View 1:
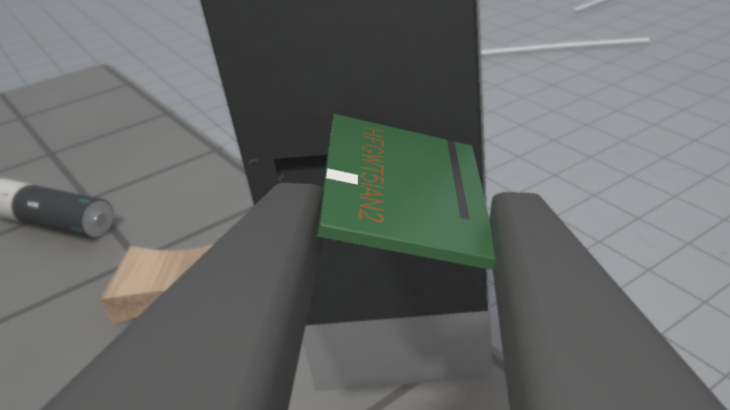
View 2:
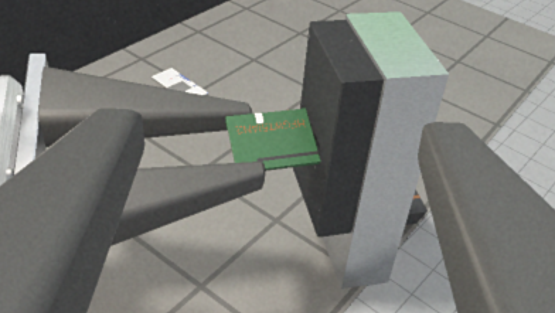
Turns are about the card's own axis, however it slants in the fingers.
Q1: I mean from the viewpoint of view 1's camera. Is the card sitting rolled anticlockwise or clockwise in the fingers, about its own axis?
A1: Clockwise
